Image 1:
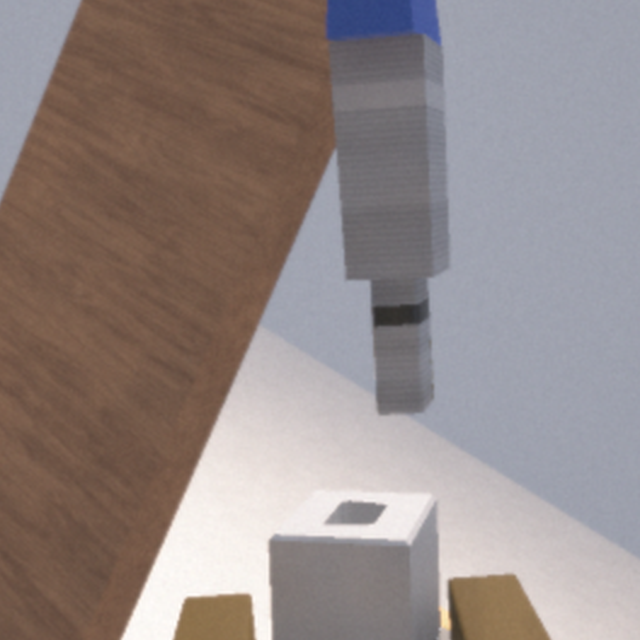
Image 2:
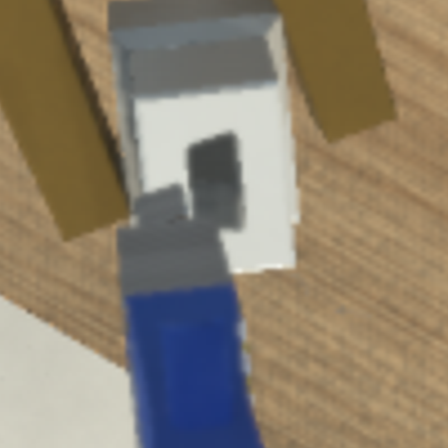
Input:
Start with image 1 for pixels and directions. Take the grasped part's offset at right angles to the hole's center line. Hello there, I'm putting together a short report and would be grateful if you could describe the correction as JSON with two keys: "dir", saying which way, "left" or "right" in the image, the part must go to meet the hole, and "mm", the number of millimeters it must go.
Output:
{"dir": "left", "mm": 5}
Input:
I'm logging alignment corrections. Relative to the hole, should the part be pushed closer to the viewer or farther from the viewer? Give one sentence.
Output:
It should be pushed farther from the viewer.
